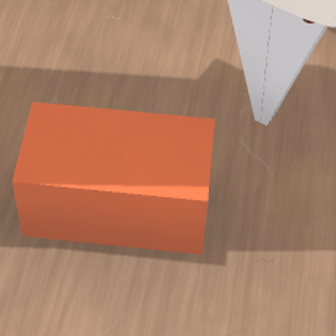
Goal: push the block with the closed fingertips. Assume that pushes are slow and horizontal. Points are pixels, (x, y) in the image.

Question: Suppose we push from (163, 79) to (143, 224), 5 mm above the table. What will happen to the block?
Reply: It slides, and turns clockwise by about 45° (seen from above).
